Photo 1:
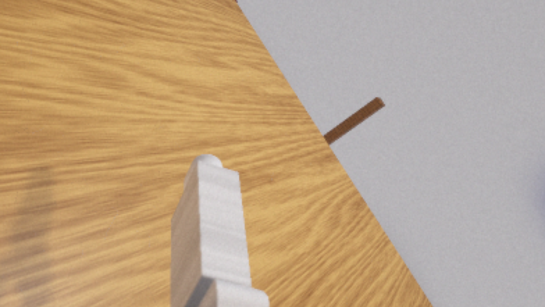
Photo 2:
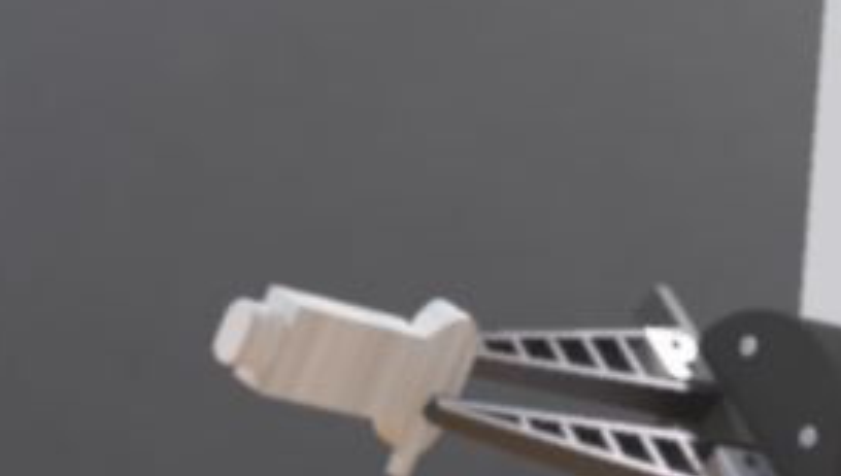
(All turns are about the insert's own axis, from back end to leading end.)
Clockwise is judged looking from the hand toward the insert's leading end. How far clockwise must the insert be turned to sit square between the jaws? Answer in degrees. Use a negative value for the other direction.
-22.1
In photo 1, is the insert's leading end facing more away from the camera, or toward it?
Away
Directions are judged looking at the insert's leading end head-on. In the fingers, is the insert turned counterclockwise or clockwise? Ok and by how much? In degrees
Counterclockwise, 22.1 deg
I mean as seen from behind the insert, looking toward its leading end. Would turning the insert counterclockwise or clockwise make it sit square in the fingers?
Counterclockwise
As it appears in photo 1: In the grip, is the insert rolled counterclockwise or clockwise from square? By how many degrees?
Clockwise, 22.1 deg
